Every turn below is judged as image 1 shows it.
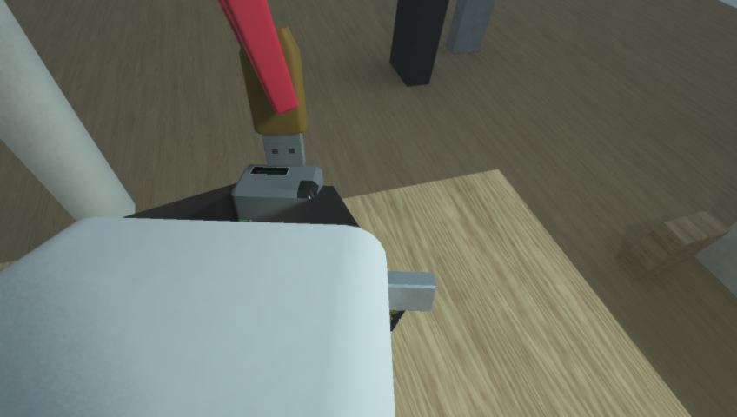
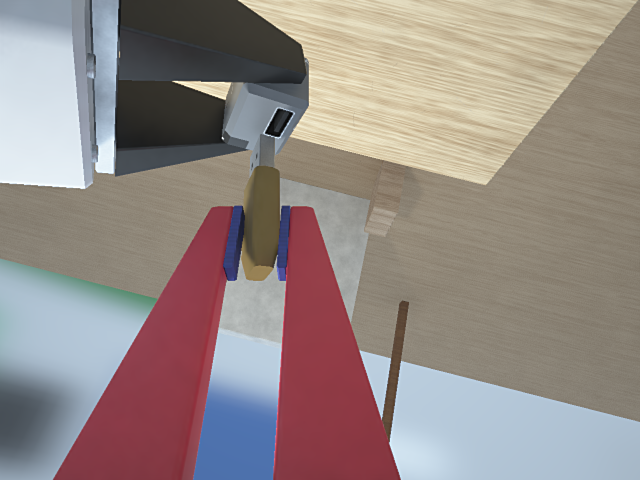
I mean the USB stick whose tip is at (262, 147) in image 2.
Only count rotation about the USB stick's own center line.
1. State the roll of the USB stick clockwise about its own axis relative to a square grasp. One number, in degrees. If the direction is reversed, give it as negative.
23
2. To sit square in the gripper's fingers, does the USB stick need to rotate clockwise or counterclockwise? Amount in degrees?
23° counterclockwise
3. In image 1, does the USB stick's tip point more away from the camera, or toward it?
away
